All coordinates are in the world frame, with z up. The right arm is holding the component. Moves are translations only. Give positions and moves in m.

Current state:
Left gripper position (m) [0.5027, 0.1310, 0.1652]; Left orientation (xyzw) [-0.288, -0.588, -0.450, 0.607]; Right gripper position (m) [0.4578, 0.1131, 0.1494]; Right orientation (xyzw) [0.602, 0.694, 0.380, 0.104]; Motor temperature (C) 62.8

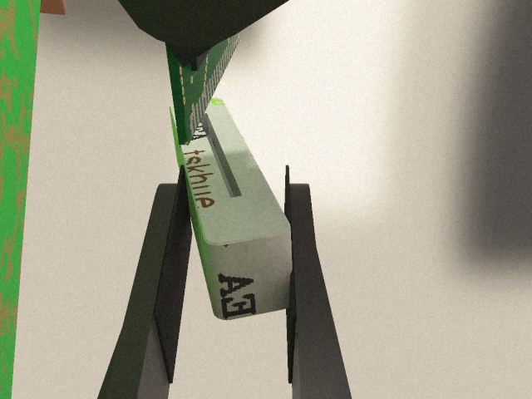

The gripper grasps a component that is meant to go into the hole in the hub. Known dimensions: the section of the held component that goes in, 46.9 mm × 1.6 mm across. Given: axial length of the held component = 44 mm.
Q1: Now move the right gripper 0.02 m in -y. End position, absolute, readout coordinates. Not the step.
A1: [0.4578, 0.0931, 0.1494]
